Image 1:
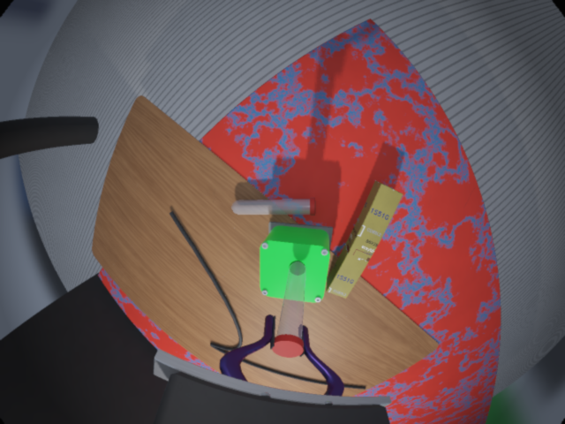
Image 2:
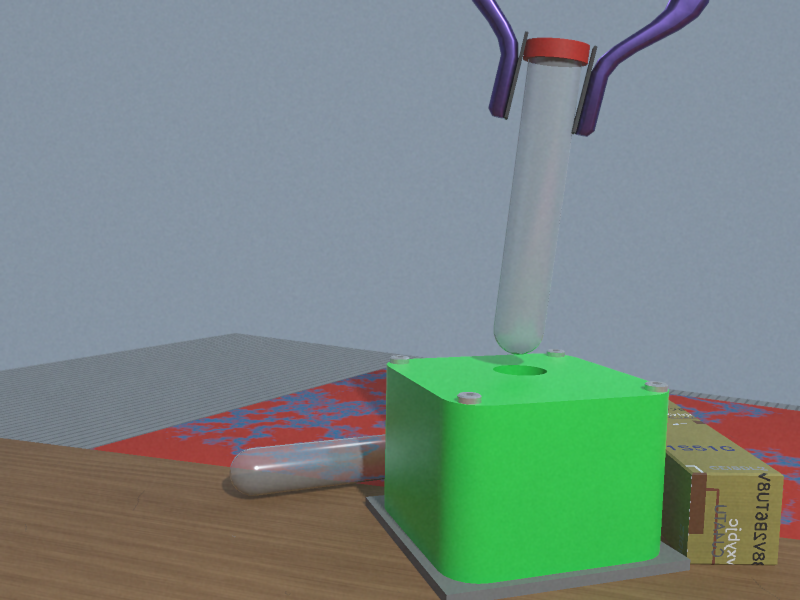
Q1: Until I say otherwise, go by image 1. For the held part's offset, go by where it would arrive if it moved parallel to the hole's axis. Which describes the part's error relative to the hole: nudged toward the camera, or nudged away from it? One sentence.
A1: It's nudged toward the camera.

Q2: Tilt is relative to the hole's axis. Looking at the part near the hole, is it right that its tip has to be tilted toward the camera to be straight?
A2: No

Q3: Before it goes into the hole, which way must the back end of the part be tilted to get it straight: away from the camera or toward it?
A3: The back end must be tilted 4° toward the camera.

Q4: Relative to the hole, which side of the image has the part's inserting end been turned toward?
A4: Left

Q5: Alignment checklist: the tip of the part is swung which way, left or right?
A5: left

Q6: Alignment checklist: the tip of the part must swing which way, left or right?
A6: right
